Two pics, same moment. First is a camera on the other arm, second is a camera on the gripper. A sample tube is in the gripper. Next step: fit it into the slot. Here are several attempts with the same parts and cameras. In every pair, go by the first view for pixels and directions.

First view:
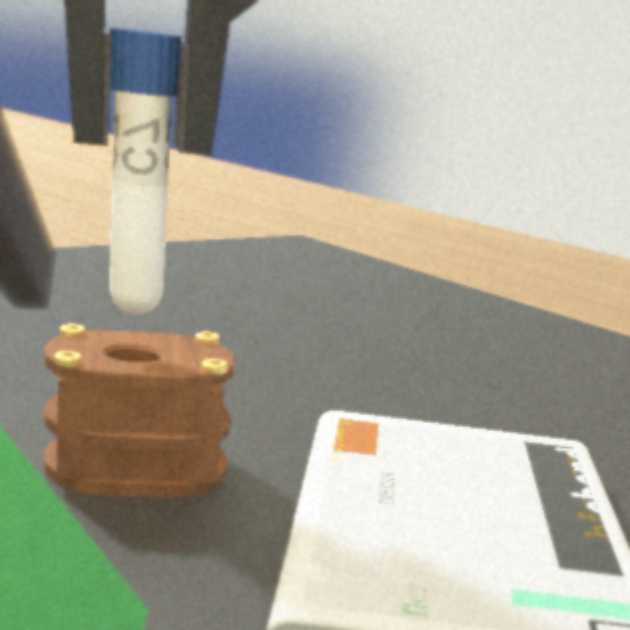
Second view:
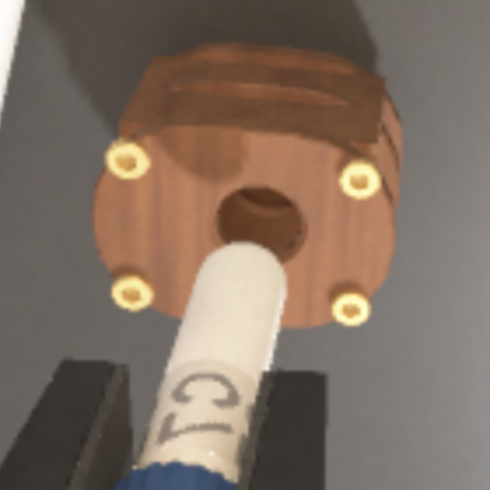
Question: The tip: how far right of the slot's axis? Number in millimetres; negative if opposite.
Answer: 0.0
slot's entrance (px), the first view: (134, 352)

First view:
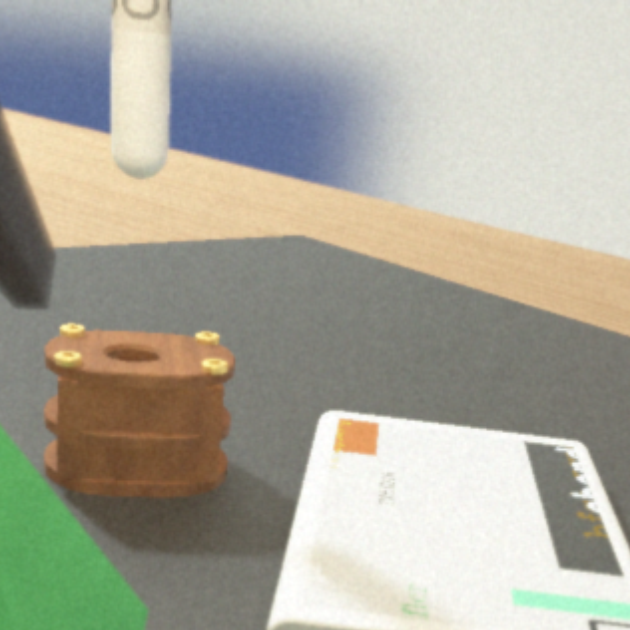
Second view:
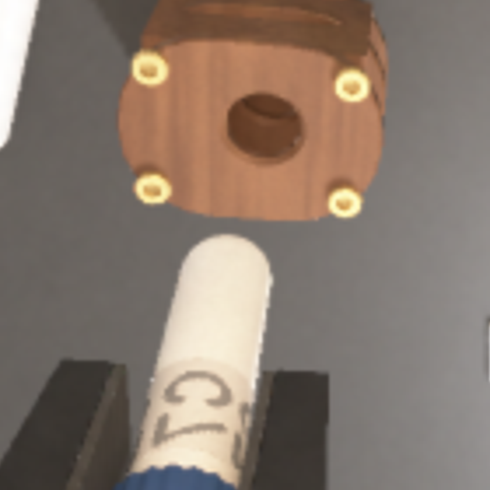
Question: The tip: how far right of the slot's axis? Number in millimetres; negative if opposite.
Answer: -0.2
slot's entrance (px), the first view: (134, 352)

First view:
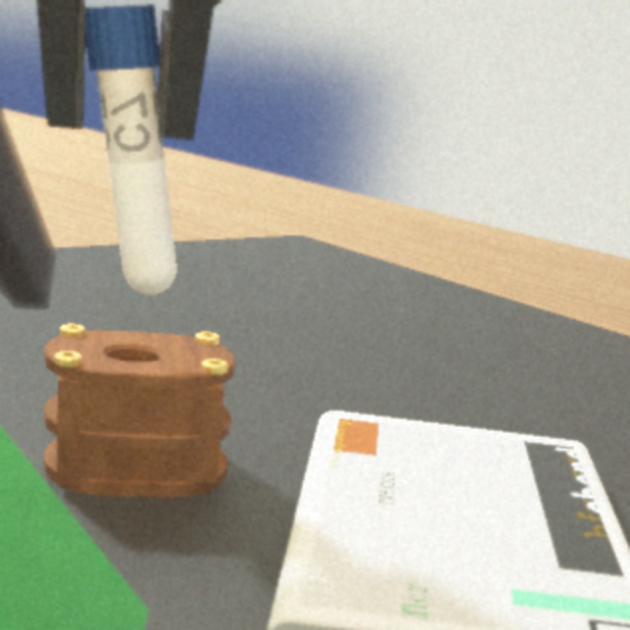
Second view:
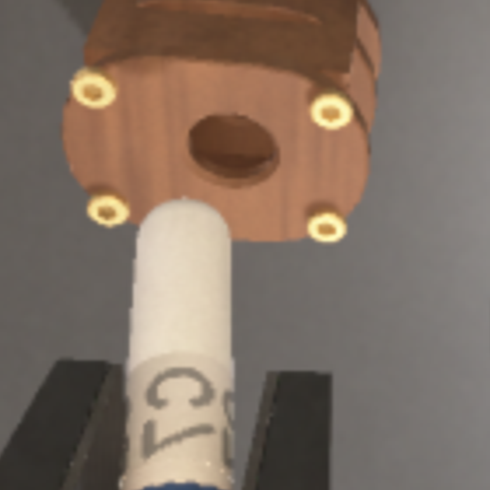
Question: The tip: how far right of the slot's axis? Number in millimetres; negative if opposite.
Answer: 3.5
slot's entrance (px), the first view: (134, 352)

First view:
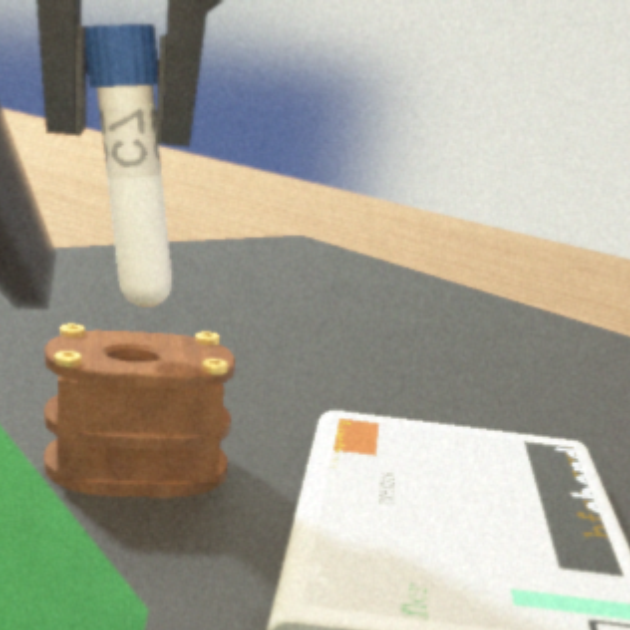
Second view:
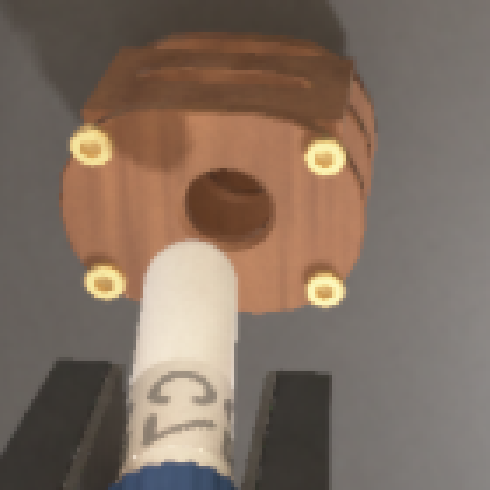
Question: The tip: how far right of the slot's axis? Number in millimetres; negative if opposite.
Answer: 2.7
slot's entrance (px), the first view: (134, 352)

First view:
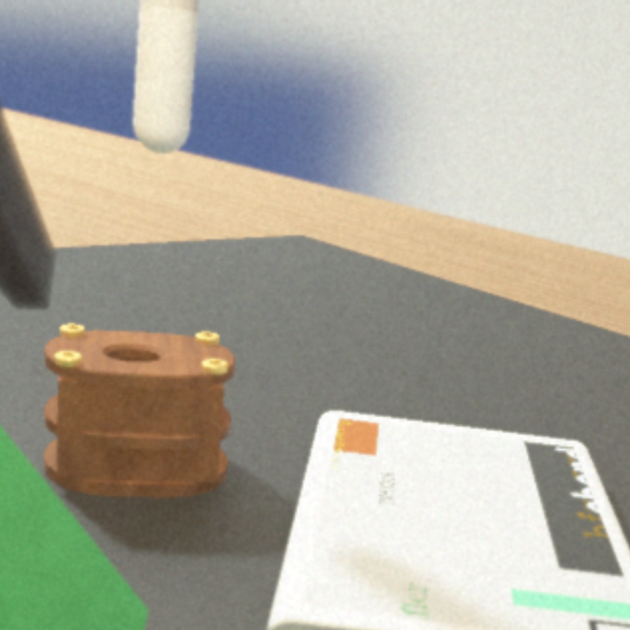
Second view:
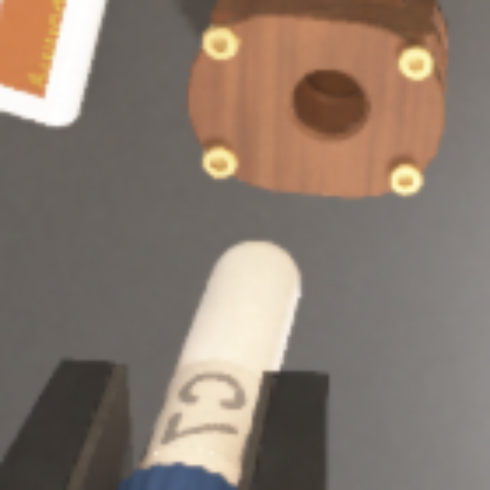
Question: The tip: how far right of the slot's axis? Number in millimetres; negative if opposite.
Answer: 3.8
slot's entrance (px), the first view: (134, 352)
